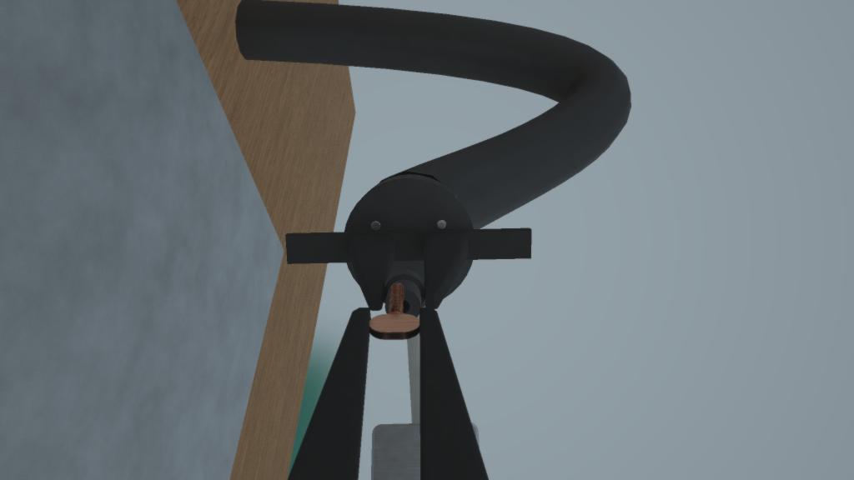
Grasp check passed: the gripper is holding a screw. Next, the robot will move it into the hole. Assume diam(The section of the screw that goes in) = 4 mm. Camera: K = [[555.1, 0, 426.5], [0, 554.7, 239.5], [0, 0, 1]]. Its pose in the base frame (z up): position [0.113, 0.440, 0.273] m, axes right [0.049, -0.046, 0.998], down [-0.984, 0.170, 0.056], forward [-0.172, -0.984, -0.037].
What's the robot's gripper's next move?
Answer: Tilt the screw's rear end 12 deg nearer to the camera, pivoting on its tip. Move the screw 2.3 mm to the right and 10.5 mm further from the camera. Then slide it straight in.

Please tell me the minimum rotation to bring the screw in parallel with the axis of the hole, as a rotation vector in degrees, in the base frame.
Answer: [-1, 1, -12]

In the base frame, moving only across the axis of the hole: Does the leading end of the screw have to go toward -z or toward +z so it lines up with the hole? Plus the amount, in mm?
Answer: +z, 1.5 mm

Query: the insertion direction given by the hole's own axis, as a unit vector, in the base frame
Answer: [0.00, -1.00, -0.06]
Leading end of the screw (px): [397, 288]
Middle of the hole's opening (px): [402, 306]
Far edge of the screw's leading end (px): [396, 294]
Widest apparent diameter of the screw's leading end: 14 px
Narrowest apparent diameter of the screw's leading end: 12 px
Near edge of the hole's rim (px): [403, 300]
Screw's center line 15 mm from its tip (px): [395, 314]
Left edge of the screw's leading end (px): [390, 287]
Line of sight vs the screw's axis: 27 deg
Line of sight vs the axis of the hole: 17 deg
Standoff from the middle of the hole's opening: 17.5 mm
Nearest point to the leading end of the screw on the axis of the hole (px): [401, 324]
